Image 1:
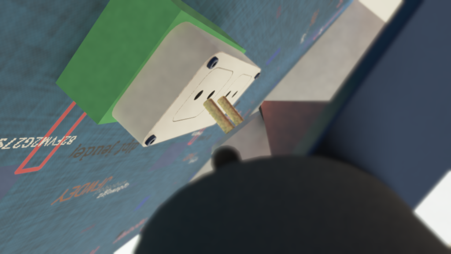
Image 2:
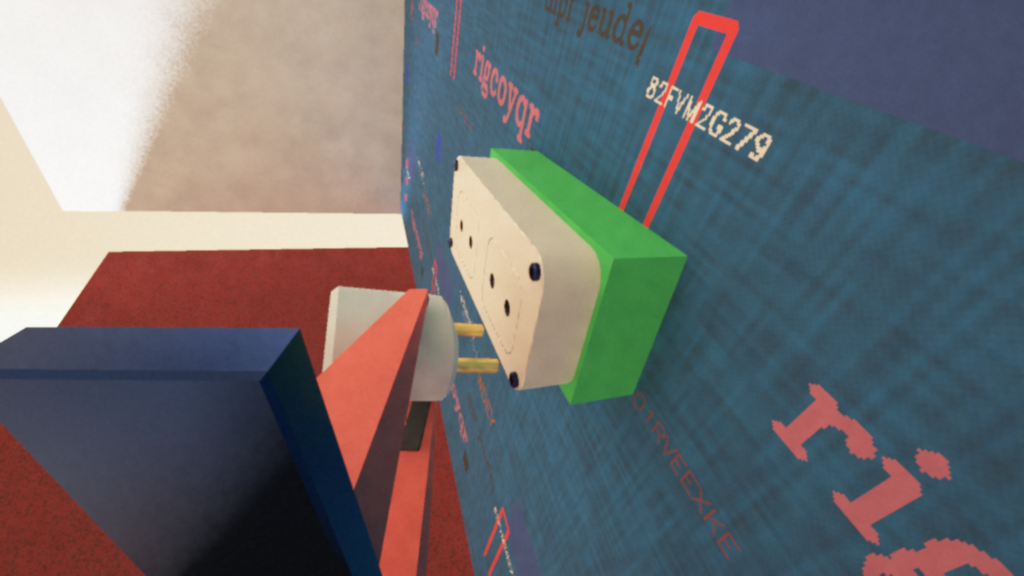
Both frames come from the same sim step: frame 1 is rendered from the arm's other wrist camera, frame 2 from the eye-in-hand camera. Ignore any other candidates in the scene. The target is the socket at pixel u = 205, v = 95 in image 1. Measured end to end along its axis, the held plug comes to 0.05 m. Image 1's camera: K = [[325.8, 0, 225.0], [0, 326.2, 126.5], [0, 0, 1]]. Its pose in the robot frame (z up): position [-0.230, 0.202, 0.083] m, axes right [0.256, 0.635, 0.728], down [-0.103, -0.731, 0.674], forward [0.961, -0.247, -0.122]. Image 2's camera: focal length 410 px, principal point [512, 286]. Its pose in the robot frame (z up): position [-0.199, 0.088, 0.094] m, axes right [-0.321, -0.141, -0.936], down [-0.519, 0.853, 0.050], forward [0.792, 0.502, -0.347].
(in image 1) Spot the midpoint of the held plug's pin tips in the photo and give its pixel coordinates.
[213, 99]

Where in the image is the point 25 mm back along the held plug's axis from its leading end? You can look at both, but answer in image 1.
[251, 146]

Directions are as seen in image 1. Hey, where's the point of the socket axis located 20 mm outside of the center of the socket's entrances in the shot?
[234, 122]

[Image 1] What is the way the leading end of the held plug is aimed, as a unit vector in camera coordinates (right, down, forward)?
[-0.62, -0.78, 0.06]

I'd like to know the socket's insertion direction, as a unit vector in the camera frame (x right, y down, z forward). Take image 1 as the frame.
[-0.73, -0.67, 0.12]

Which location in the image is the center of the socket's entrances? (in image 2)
[499, 293]

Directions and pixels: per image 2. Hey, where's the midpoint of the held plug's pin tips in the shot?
[489, 347]

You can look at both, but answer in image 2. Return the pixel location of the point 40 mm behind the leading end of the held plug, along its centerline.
[361, 342]

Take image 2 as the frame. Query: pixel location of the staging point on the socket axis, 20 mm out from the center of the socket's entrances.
[446, 296]

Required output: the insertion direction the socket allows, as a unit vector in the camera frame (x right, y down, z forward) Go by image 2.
[0.94, -0.05, 0.35]

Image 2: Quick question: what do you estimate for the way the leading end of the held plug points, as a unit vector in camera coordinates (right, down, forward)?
[0.91, 0.10, 0.40]

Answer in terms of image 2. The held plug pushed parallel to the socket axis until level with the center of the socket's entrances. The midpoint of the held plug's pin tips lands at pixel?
[516, 344]

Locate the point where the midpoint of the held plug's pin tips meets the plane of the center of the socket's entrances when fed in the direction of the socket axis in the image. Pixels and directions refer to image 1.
[197, 84]

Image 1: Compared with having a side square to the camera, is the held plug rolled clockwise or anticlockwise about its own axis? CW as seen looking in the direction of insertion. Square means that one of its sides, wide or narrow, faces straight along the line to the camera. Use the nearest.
Anticlockwise

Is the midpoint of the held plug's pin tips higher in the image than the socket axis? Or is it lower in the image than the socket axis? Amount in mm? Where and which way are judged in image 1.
Higher, 1 mm

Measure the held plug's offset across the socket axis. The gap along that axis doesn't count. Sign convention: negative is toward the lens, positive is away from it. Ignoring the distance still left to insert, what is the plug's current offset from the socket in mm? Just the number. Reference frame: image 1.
-23

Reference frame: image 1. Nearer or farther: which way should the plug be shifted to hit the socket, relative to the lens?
Farther

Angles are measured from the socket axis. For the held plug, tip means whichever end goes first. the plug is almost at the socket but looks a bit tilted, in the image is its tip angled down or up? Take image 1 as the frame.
its tip is angled up.

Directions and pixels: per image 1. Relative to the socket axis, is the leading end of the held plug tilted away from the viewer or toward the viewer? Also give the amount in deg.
Toward, 3°
